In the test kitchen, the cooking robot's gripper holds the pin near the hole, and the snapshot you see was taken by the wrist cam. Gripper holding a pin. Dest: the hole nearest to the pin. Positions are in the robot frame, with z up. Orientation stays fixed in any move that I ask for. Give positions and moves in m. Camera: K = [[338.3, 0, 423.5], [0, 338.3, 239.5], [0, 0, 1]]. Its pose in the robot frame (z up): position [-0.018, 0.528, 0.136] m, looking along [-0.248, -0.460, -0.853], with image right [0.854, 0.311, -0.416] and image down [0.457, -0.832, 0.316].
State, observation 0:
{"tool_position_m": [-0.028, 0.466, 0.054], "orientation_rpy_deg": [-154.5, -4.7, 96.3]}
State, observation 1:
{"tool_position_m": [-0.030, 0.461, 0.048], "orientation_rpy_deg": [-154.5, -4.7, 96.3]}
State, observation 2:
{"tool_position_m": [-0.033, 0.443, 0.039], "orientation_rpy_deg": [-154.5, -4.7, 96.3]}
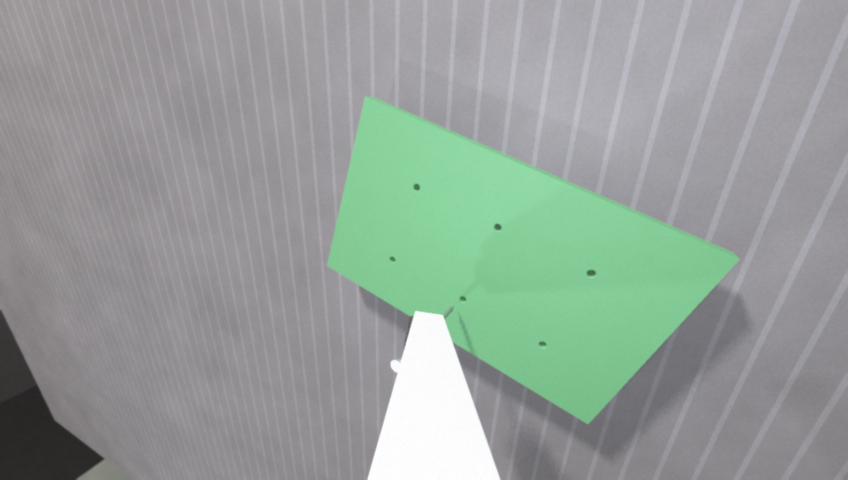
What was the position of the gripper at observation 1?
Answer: [-0.030, 0.461, 0.048]

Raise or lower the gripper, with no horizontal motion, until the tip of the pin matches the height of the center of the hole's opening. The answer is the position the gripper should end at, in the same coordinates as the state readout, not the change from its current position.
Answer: [-0.033, 0.443, 0.037]
